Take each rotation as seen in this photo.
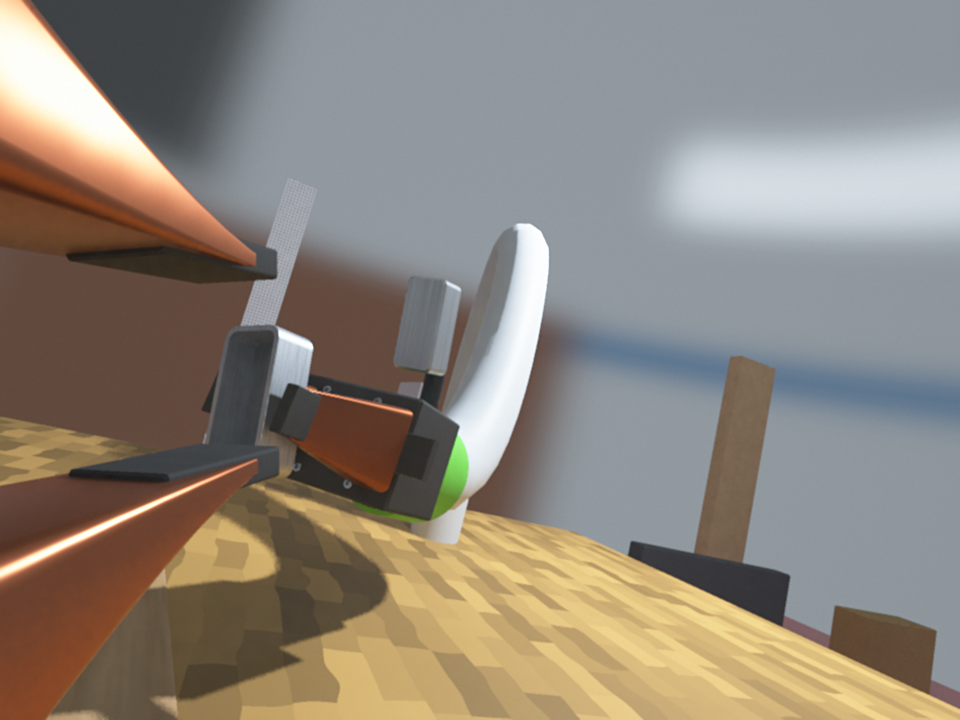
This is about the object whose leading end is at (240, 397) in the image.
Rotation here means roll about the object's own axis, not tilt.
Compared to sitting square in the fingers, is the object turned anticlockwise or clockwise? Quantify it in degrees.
10.2° anticlockwise
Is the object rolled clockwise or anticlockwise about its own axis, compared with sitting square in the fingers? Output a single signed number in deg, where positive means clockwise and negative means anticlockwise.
-10.2
